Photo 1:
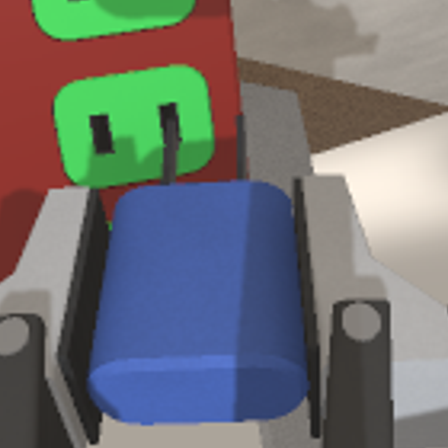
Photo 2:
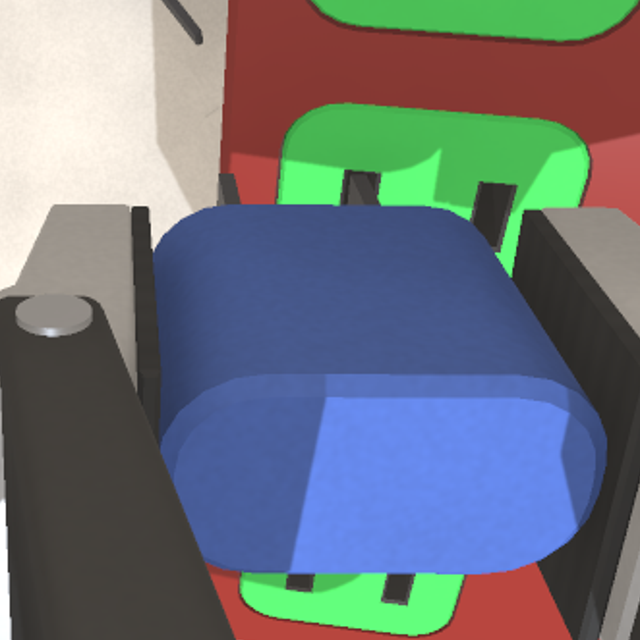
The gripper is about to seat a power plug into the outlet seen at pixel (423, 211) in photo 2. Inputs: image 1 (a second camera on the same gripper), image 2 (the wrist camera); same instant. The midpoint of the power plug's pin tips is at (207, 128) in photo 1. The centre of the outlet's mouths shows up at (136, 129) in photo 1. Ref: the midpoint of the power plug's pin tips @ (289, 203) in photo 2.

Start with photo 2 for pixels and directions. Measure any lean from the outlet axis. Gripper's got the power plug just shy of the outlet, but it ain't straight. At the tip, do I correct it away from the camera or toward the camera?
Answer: Toward

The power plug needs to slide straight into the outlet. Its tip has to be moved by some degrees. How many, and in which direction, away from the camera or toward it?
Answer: 14.8 degrees, toward the camera.

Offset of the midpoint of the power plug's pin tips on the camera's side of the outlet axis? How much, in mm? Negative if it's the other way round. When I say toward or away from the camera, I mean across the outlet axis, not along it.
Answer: 2.0

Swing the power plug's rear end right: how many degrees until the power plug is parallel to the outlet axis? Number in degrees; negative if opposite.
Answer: -11.0

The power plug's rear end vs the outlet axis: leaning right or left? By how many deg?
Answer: right, 11.0 degrees
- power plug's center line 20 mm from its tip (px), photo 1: (203, 218)
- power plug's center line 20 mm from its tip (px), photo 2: (319, 294)
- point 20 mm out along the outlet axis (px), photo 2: (423, 352)
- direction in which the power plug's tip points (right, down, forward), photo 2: [0.00, -0.49, 0.87]
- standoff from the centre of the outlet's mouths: 2.0 mm
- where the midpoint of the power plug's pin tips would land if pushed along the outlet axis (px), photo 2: (290, 190)
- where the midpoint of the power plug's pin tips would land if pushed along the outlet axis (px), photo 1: (205, 122)

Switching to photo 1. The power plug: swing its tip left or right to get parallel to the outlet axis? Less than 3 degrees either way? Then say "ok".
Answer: left

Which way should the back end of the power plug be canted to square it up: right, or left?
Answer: It should be canted right.
